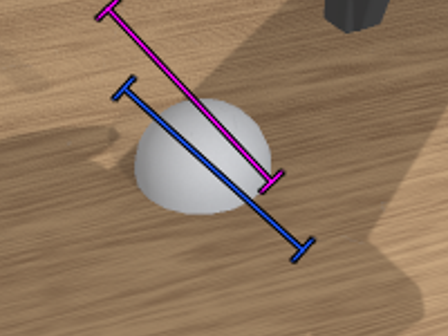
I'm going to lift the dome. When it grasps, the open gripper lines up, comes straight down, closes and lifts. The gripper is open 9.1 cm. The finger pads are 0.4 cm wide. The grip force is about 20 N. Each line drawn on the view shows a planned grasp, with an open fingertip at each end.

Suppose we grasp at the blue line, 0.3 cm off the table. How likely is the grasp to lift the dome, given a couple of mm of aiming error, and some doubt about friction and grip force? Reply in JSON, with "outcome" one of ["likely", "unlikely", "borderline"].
{"outcome": "likely"}
